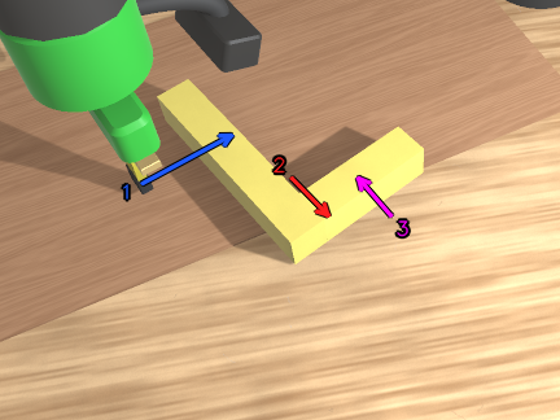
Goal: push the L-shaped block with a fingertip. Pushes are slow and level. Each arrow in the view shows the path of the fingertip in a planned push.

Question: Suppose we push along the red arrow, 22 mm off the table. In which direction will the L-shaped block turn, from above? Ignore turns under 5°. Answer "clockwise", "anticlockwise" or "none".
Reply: none
